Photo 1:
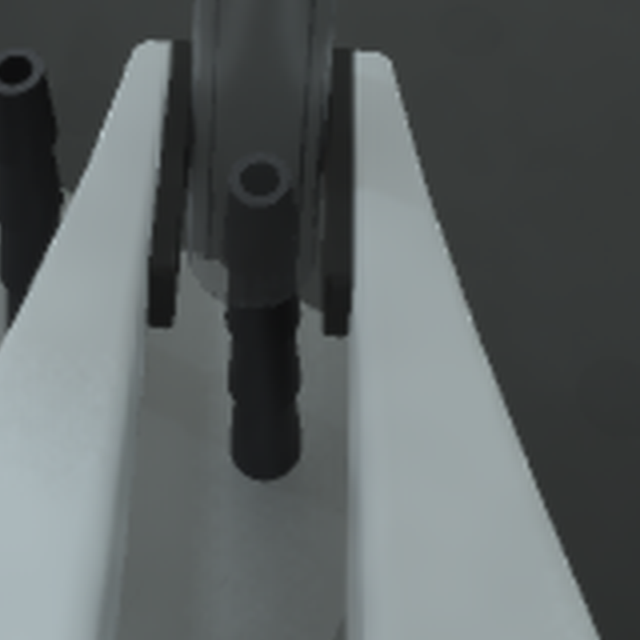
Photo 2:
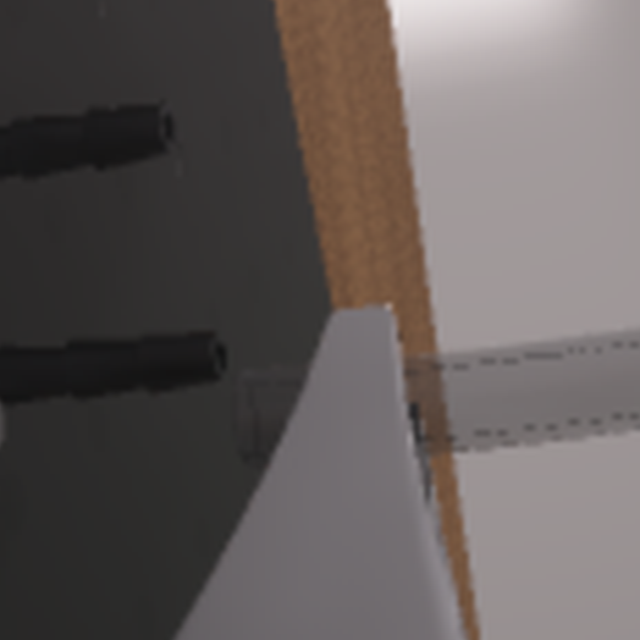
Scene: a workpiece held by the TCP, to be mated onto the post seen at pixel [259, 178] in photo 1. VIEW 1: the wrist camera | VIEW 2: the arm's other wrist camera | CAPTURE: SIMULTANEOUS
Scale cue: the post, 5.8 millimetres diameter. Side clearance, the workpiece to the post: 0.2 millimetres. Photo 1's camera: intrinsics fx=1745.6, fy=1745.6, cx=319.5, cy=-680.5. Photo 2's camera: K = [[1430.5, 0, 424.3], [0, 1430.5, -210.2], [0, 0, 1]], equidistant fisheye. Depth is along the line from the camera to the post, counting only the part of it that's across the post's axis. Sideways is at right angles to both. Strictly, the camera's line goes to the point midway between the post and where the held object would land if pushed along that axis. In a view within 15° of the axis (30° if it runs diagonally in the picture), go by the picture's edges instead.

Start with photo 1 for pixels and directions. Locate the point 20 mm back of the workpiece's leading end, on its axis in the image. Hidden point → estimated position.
(263, 28)

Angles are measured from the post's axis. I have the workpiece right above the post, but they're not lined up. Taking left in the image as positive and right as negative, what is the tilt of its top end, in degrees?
-3°

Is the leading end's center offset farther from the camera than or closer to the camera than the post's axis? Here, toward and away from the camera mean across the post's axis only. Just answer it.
Closer

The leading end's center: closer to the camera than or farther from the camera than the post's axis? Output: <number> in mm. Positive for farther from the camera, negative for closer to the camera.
-8

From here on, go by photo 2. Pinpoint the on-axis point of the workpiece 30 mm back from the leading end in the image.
(596, 384)

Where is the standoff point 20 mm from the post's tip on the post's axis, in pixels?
(438, 328)

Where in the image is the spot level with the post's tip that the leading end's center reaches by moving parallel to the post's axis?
(209, 423)

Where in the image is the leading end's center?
(244, 419)

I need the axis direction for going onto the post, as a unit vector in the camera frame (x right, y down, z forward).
[-0.97, 0.20, 0.10]

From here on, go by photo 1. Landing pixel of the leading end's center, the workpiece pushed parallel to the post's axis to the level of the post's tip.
(253, 284)

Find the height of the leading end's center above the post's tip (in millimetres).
3 mm

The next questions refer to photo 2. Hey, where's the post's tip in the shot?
(221, 356)

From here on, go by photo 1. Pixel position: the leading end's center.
(252, 251)

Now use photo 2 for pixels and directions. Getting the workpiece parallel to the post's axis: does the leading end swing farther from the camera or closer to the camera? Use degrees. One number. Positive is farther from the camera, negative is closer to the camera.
2

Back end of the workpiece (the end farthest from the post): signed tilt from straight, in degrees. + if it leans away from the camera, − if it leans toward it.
2°
